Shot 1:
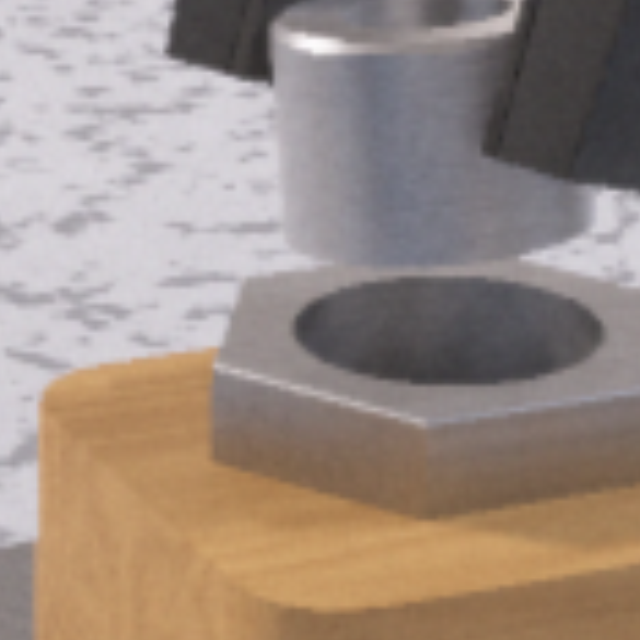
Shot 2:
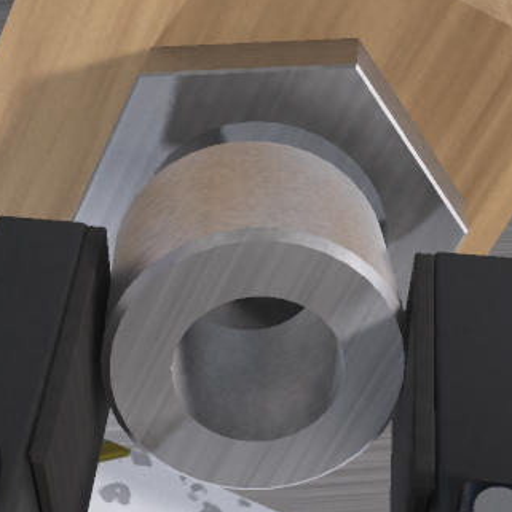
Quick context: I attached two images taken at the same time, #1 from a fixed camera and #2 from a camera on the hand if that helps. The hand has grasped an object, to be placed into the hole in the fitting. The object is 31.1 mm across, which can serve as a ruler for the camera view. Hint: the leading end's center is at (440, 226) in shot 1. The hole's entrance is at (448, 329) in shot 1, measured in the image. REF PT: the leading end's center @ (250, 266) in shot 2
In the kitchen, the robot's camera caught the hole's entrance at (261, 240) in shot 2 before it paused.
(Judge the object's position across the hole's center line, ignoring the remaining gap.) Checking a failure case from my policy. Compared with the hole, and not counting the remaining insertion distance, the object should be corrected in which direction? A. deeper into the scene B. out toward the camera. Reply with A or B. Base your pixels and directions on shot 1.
A

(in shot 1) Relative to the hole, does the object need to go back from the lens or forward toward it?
Back from the lens, 2.1 mm.

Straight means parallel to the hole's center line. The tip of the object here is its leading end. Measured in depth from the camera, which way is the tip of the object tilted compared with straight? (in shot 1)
Toward the camera

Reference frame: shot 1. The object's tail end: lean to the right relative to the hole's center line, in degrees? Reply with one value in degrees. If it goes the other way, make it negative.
-5
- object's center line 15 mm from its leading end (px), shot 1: (431, 79)
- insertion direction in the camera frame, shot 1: [-0.05, 0.97, 0.22]
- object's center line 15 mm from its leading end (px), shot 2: (255, 334)
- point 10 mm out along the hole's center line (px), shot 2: (254, 278)
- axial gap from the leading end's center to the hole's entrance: 11.7 mm
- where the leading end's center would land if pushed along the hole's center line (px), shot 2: (258, 222)
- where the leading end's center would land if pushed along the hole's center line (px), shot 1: (436, 336)

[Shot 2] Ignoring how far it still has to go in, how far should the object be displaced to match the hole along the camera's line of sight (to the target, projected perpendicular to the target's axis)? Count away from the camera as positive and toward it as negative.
+2.3 mm
